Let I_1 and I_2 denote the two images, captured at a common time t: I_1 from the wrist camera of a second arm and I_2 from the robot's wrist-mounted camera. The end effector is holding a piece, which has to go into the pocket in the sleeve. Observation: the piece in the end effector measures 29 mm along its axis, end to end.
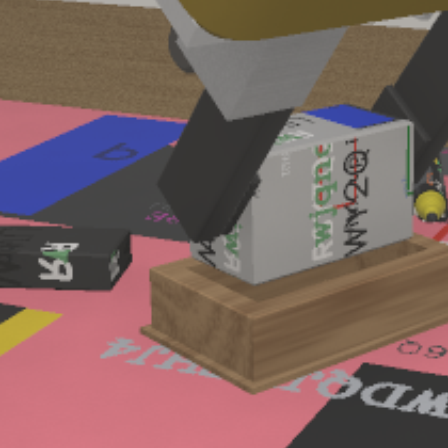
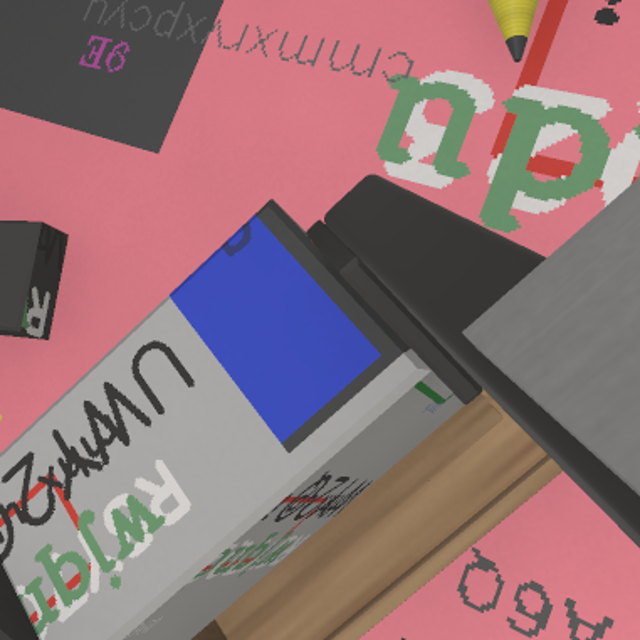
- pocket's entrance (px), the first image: (309, 258)
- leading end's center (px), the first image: (304, 249)
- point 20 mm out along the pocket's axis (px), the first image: (309, 176)
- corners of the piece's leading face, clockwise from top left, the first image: (195, 259), (347, 217), (407, 239), (254, 286)
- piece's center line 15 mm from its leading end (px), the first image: (303, 187)
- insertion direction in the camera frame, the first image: [-0.01, 0.96, 0.29]
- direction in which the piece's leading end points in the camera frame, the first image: [-0.01, 0.96, 0.29]
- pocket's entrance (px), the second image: (279, 461)
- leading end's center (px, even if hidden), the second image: (265, 450)
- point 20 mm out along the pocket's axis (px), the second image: (222, 455)
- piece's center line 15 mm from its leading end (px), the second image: (222, 443)
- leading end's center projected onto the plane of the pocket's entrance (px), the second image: (270, 451)
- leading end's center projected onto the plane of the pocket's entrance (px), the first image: (304, 256)
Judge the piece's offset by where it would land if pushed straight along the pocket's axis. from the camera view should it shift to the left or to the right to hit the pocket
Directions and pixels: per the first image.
to the right
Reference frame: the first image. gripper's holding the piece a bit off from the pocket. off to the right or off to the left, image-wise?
to the left
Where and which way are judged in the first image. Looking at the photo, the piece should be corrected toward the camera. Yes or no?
Yes
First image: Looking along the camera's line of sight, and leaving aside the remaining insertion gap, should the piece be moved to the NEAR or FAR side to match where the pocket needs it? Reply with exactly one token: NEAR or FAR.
NEAR
